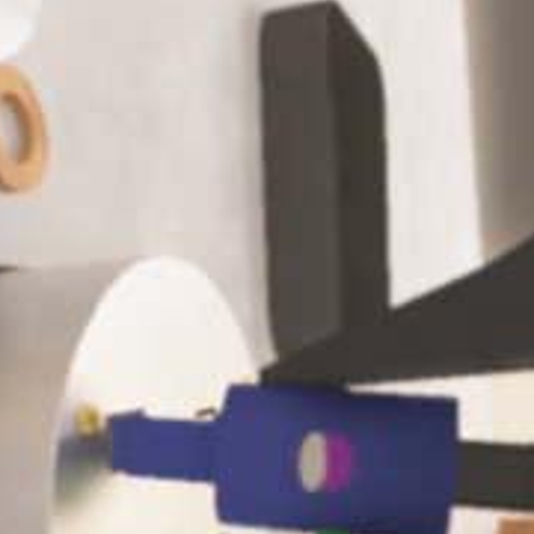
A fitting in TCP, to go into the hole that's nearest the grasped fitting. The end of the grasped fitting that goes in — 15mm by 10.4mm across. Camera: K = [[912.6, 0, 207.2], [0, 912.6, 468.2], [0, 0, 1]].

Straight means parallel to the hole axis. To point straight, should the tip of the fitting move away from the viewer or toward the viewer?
away
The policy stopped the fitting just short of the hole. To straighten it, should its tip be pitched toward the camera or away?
Its tip should be pitched away from the camera.
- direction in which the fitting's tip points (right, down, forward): [-0.98, -0.08, 0.19]
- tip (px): x=121, y=445
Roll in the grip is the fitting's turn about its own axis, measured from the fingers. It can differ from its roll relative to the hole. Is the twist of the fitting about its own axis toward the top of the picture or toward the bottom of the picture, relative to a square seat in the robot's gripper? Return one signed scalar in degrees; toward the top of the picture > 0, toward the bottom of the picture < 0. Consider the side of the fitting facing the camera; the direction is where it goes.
-1
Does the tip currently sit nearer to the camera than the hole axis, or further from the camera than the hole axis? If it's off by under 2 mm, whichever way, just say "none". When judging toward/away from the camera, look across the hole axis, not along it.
nearer
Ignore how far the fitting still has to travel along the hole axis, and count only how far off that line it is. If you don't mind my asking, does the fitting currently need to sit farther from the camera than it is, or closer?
farther
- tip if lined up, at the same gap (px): x=137, y=439
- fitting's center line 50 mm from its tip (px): x=415, y=469
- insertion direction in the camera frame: [-0.92, 0.00, 0.39]
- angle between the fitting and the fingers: 39°
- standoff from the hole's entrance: 2.0 mm
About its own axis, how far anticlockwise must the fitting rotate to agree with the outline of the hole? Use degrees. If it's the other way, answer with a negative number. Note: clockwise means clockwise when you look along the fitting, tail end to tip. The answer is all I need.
9
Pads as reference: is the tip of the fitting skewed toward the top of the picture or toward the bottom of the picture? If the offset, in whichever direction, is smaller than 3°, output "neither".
up
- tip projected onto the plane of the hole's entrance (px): x=111, y=445
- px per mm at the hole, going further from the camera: 2.6
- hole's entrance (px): x=128, y=440
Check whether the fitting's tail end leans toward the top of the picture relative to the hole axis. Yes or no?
no
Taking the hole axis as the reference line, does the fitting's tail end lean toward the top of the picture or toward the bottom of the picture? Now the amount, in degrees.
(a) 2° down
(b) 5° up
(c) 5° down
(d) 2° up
c
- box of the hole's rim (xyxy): [105, 406, 149, 476]
